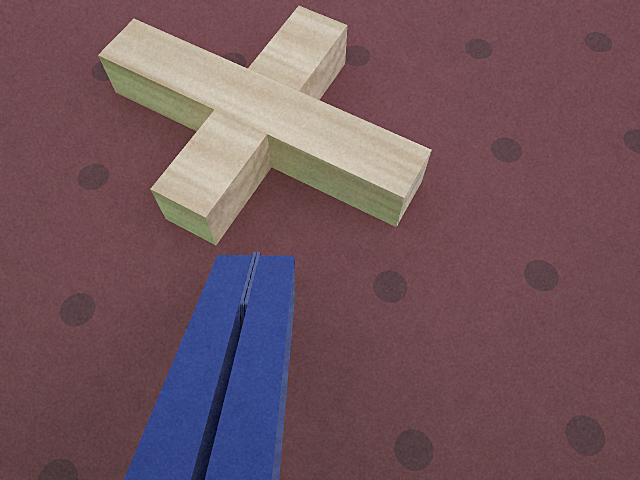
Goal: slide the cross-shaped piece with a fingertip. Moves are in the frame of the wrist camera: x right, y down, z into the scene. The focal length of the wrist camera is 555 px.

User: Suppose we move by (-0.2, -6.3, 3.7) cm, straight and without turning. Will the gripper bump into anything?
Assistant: Yes

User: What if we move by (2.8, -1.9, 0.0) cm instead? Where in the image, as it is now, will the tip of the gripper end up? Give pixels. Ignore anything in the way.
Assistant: (364, 199)
